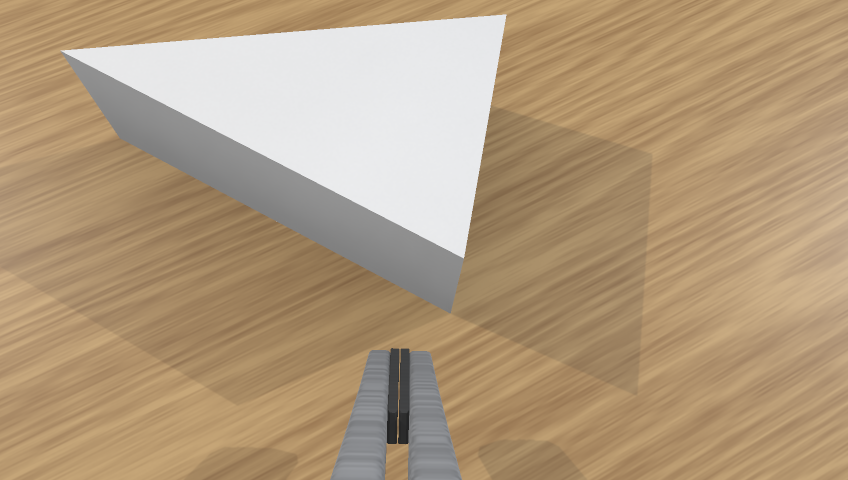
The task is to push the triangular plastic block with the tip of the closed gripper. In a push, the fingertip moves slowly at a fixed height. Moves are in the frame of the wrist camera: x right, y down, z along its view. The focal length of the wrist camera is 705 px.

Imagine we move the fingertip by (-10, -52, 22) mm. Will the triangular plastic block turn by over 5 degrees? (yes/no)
yes
